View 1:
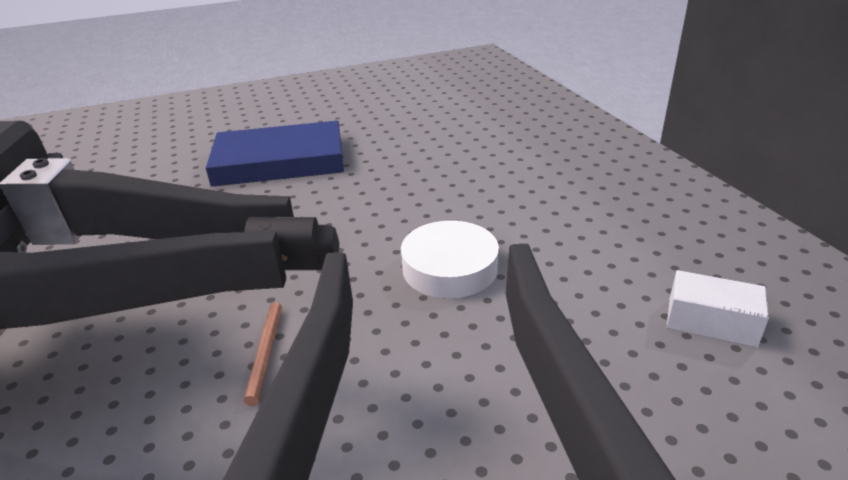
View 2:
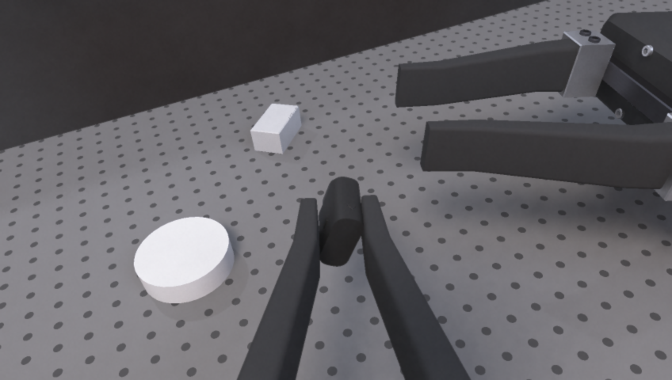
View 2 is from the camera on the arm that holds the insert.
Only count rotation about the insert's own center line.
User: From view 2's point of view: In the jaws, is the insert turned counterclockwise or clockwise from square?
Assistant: clockwise

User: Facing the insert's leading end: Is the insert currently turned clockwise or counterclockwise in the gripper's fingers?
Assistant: counterclockwise
